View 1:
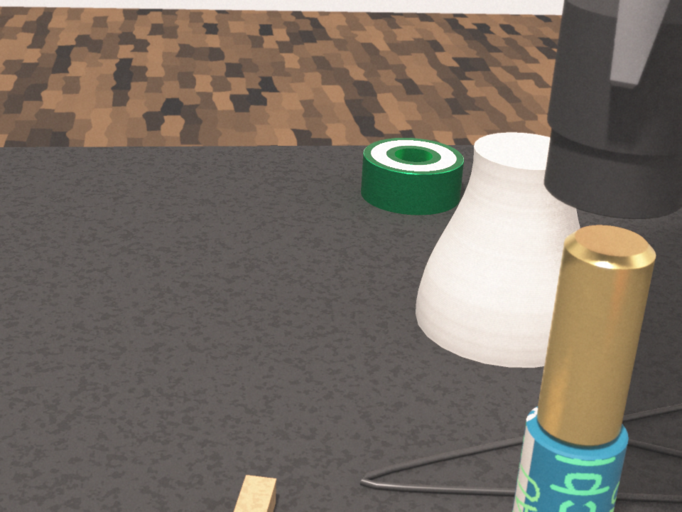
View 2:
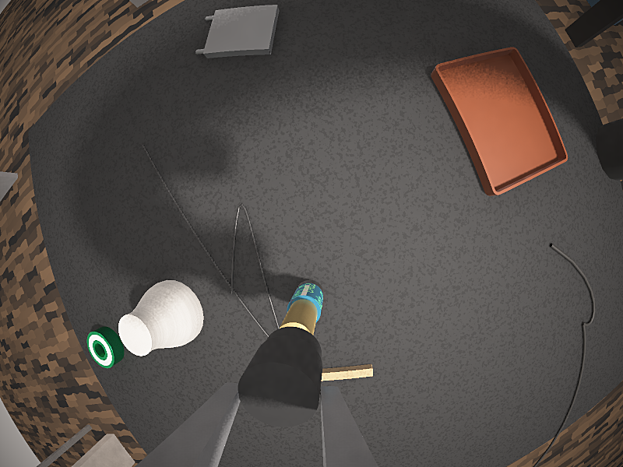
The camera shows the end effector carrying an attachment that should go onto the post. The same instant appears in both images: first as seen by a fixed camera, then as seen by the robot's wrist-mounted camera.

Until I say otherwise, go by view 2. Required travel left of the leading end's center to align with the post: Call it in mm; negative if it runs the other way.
1.7
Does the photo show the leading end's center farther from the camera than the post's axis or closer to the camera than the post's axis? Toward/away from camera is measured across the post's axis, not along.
farther
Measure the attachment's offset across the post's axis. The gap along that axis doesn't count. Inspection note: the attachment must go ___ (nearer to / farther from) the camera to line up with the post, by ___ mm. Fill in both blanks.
Nearer to, 1.0 mm
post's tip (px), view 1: (611, 240)
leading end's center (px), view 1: (613, 191)
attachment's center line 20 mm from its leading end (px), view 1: (629, 100)
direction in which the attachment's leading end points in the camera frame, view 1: [-0.05, 0.90, 0.44]
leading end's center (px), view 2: (292, 352)
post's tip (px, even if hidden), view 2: (293, 340)
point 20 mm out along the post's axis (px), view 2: (287, 357)
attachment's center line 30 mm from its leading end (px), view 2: (281, 384)
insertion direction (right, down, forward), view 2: [0.09, -0.06, 0.99]
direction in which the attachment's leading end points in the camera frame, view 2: [0.09, -0.06, 0.99]
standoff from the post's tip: 11.9 mm
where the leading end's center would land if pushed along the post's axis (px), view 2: (295, 342)
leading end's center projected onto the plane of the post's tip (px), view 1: (604, 241)
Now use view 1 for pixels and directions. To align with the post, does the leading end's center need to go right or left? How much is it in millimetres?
right, 1.4 mm
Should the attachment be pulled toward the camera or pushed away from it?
pushed
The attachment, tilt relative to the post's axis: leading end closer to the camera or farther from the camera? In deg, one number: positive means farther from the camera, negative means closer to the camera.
0
